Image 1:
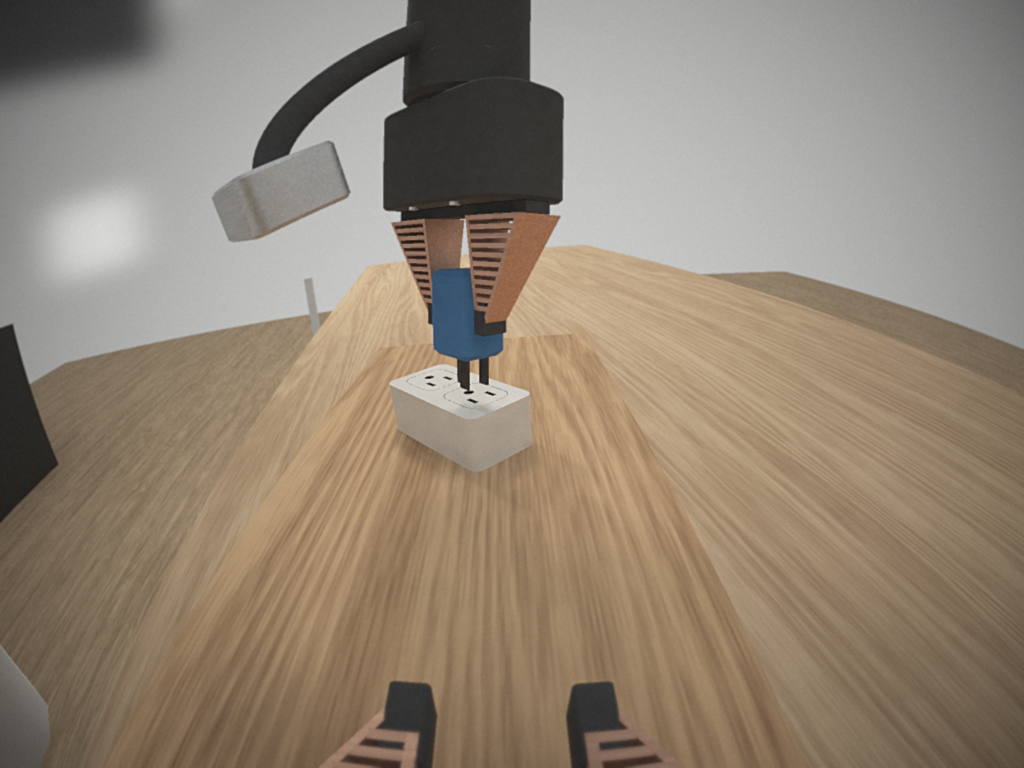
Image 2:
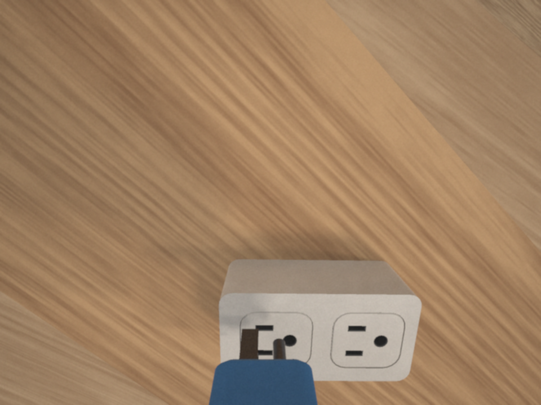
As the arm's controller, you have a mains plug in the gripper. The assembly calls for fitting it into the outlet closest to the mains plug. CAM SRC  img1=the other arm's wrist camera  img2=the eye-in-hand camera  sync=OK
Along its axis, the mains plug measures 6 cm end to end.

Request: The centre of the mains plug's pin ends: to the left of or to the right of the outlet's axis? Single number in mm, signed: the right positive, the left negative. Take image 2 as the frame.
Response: -5
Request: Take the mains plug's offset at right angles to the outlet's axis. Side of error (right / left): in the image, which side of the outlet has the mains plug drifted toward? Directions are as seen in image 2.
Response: Left
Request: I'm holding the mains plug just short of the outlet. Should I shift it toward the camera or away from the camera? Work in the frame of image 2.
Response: I should shift it away from the camera.
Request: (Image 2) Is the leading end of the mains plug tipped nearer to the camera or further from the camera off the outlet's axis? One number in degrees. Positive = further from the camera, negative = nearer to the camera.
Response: -6
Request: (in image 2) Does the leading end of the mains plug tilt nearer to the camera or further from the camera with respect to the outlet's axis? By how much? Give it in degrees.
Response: nearer, 6 degrees
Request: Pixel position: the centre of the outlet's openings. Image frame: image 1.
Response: (475, 394)
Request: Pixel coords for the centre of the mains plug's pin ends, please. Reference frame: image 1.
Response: (468, 384)
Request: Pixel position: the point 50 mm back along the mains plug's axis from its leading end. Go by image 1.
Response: (467, 289)
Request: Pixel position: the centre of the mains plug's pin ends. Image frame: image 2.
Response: (263, 342)
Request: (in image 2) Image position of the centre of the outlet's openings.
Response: (276, 340)
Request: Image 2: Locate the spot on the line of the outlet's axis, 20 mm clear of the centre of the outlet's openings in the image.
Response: (277, 380)
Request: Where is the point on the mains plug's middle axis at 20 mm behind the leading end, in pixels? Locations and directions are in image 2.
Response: (263, 392)
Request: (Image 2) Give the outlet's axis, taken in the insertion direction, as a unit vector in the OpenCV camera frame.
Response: [-0.01, -0.26, 0.97]
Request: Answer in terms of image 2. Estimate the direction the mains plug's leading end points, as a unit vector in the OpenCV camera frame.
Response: [-0.02, -0.36, 0.93]
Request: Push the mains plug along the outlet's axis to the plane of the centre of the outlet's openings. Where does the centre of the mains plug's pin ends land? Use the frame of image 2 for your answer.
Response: (263, 324)
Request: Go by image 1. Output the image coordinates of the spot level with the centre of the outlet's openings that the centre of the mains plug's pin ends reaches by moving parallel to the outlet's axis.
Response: (470, 401)
